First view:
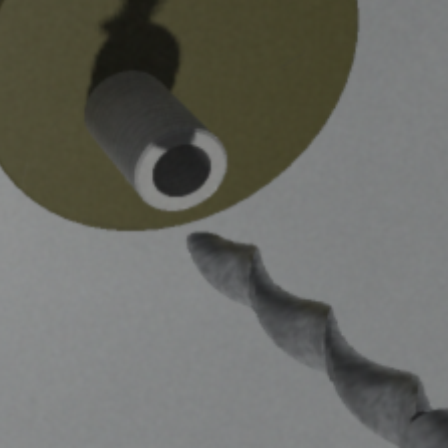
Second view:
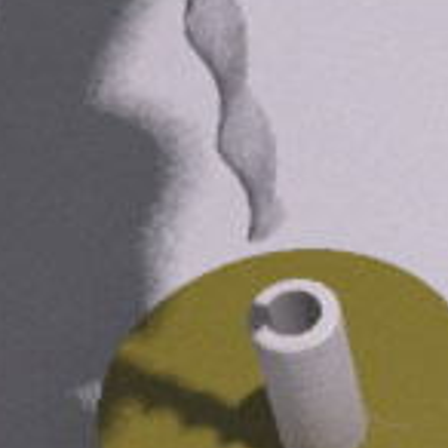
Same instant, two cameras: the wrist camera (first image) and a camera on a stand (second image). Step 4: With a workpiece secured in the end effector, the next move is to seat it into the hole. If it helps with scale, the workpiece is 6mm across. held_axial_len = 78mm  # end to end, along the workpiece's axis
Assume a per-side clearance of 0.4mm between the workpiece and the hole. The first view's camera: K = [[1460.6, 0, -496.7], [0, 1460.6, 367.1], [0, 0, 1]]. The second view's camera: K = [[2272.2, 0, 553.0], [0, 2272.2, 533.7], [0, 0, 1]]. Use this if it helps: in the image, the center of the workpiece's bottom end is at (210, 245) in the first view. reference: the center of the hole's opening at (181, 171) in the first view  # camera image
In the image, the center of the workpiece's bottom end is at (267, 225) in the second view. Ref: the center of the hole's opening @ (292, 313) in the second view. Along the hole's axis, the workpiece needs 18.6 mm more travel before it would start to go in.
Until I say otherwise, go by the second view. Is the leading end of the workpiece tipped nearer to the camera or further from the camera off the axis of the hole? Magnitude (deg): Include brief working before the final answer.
If it were straight, the workpiece would be seen about 43° from end-on
It's seen about 48° from end-on
Its back end leans 48 - 43 = 5° further from the camera, so its leading end points nearer to the camera
Answer: nearer, 5 degrees

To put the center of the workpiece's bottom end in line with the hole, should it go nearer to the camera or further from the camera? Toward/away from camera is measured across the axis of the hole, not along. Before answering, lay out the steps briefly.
The second view: leading end at (267, 225), hole at (292, 313)
The first view: leading end at (210, 245), hole at (181, 171)
Let g be the gap along the axis, d the offset away from the second view's camera, and s the offset to the right in the second view
s ≈ -0.1 mm
In the second view it looks 9.7 mm out along the axis: 0.65 g + 0.76 d = 9.7
In the first view it looks -2.9 mm across the axis (right is positive): 0.96 d - 0.27 s = -2.9
Solving: g = 18.5 mm, d = -3.0 mm
Answer: further
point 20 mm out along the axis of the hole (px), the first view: (243, 239)
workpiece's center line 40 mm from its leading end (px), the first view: (412, 419)
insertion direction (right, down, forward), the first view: [0.07, -0.49, 0.87]
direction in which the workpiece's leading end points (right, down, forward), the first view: [-0.01, -0.45, 0.89]
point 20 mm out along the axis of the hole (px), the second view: (260, 195)
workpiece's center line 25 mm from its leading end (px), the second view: (218, 42)
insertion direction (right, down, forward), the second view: [0.08, 0.55, 0.83]
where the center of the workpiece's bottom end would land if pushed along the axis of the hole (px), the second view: (296, 333)
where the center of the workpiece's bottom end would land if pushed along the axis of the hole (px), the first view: (156, 181)

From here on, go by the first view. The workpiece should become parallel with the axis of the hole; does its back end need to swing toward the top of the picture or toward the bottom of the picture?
down

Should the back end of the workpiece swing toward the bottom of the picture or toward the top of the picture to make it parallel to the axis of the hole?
down
